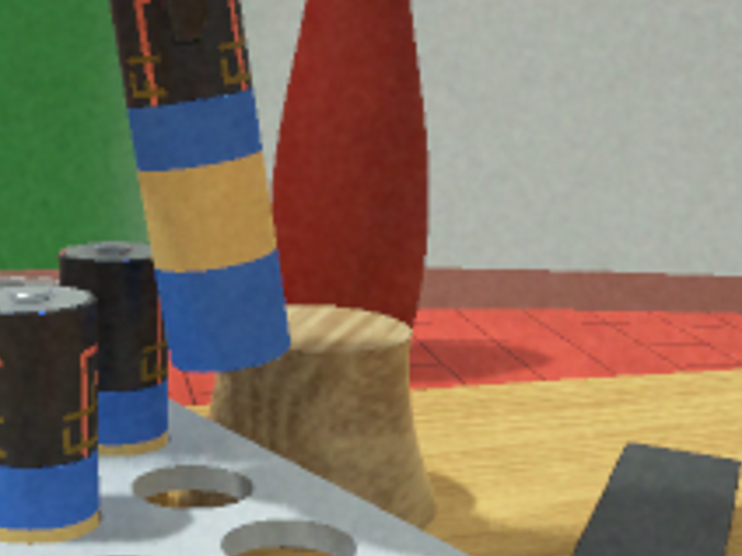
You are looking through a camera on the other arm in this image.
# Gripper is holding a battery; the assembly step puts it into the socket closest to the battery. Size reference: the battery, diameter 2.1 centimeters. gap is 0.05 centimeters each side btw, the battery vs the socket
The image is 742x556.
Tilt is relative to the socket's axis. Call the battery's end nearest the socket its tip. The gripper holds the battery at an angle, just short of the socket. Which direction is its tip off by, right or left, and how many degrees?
Right, 10 degrees

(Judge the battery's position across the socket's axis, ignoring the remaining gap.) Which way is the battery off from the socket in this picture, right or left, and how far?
Right, 6 mm

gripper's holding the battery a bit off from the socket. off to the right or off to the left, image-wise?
to the right
